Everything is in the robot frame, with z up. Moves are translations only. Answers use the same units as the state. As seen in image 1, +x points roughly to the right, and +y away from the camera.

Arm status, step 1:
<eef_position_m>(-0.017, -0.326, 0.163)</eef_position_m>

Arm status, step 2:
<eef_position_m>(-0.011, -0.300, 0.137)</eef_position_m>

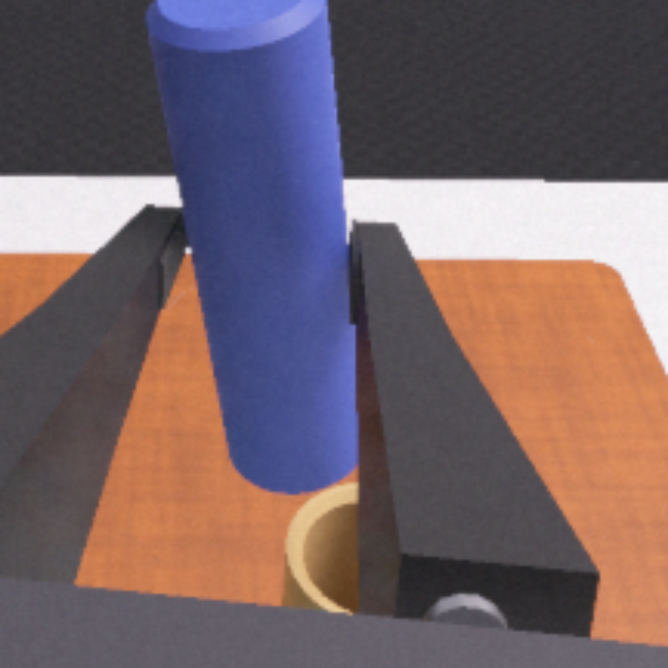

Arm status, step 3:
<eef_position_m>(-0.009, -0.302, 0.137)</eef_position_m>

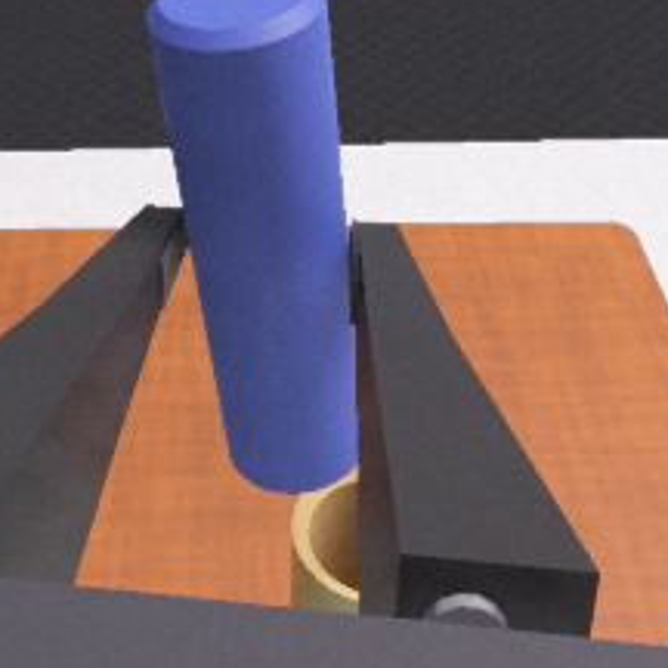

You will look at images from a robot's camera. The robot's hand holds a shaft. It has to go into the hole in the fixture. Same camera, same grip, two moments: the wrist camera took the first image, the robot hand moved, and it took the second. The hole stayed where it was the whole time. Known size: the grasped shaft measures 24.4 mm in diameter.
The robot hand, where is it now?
(-0.009, -0.302, 0.137)
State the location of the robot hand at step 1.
(-0.017, -0.326, 0.163)
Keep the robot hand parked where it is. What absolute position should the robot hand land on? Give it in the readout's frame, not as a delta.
(-0.009, -0.302, 0.137)
